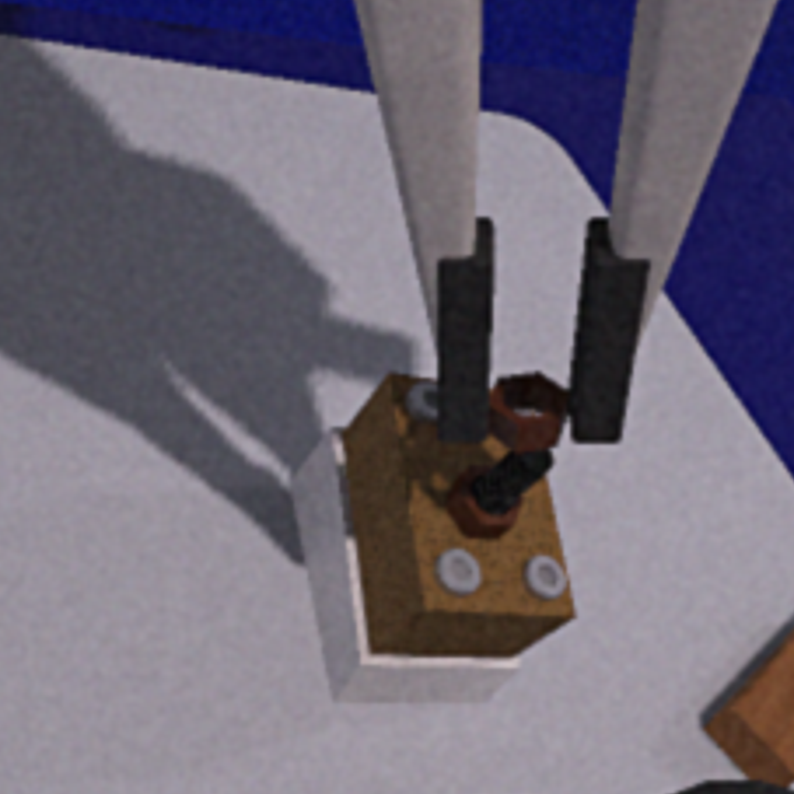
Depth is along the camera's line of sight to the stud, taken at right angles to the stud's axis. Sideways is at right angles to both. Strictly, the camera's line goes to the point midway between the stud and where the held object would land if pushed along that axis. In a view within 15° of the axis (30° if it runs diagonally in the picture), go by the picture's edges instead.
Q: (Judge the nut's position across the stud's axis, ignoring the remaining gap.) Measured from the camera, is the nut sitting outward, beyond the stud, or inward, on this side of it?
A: Inward
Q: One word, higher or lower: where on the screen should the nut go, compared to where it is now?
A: lower
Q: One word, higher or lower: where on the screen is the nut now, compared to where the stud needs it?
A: higher
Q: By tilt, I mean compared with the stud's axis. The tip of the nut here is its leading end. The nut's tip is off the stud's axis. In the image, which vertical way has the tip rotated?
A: Down
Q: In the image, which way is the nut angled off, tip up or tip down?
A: Tip down
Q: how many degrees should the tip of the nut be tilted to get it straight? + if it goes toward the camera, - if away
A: +5.5°
